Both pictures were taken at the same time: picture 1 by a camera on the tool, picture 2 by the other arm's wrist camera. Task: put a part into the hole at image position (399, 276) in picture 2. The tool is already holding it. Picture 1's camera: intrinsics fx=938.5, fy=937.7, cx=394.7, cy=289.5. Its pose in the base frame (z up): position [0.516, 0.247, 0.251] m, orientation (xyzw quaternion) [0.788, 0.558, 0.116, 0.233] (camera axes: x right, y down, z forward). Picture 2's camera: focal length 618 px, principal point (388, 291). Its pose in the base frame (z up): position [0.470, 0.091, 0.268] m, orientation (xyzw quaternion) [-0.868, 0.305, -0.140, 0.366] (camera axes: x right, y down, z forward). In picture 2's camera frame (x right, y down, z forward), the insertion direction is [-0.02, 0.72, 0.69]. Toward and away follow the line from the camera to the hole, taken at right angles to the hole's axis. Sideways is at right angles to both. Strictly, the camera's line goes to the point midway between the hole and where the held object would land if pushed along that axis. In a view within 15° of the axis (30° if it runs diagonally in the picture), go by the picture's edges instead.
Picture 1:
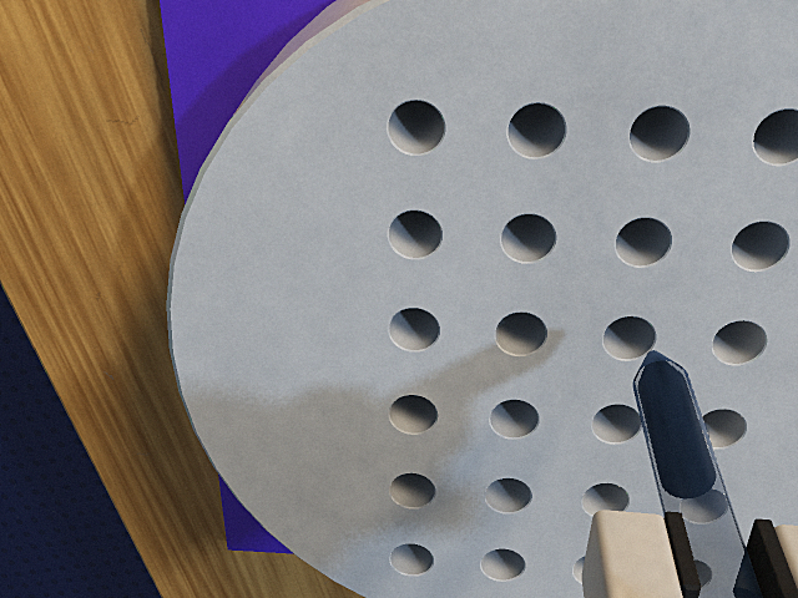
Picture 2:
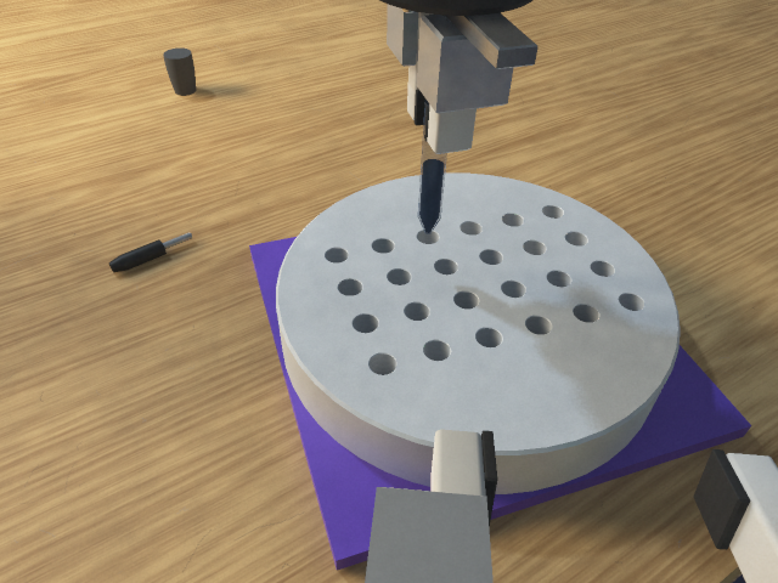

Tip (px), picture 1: (653, 355)
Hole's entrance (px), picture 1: (643, 242)
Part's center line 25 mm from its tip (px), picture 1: (676, 436)
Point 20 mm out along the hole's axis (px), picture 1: (658, 290)
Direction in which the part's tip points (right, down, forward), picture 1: [0.08, -0.50, 0.86]
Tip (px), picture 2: (428, 232)
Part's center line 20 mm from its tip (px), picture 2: (431, 196)
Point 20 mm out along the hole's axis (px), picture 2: (400, 243)
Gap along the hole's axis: 22.9 mm
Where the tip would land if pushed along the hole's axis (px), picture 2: (424, 270)
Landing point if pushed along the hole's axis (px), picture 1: (636, 296)
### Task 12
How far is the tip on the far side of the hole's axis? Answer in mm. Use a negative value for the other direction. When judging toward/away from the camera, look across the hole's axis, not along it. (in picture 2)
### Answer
5.2
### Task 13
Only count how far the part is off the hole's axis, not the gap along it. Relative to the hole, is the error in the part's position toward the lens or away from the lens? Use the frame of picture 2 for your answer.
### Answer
Away from the lens
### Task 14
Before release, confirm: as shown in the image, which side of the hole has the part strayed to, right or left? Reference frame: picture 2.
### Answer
Right
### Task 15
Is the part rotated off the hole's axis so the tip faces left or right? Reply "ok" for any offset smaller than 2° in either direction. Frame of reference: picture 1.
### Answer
ok
